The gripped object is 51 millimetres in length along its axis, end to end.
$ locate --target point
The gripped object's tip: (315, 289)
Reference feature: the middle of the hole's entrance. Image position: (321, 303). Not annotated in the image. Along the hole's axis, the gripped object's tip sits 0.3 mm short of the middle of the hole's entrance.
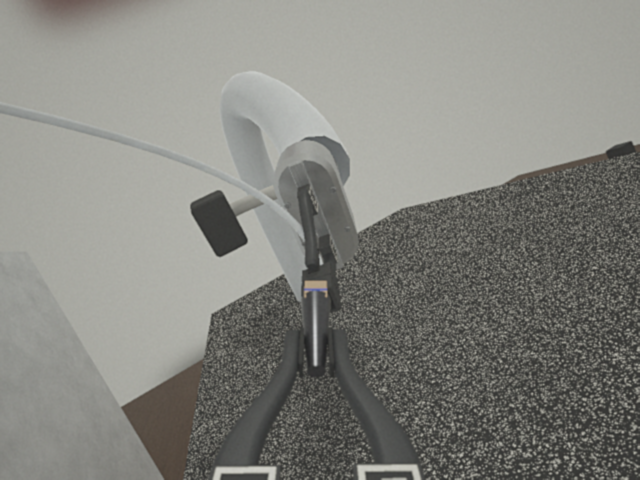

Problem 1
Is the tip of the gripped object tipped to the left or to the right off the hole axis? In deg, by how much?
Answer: 0 deg
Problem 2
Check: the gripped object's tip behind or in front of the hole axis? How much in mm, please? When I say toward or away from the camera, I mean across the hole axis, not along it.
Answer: in front, 9.2 mm
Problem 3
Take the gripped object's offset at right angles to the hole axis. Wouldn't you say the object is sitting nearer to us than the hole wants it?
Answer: Yes
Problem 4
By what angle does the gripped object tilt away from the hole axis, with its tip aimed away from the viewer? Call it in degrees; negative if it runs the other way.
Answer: 0
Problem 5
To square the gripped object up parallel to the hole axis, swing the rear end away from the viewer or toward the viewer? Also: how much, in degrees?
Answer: 0 deg
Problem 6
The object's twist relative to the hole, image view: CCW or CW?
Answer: CW
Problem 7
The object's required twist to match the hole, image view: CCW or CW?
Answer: CCW
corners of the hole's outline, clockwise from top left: (306, 297), (328, 291), (336, 308), (314, 314)
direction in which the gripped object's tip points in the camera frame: [-0.01, -0.49, 0.87]
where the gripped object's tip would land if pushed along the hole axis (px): (315, 288)
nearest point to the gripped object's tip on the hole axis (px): (321, 303)
